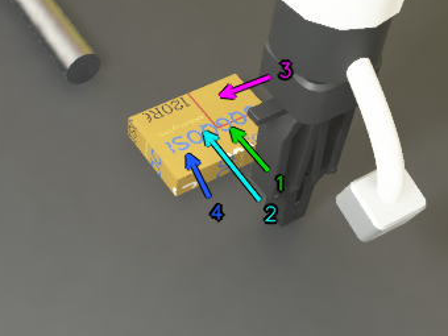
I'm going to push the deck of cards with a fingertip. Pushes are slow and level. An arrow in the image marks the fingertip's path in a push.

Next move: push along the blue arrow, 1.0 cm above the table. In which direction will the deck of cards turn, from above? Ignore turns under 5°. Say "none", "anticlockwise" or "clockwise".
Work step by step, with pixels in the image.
The push goes from (208, 196) to (188, 155).
In the image, it goes mostly up.
The center of mass is at (206, 132).
The push's line passes left of the center of mass.
Pushing up, left of the center of mass, turns it clockwise.
Answer: clockwise
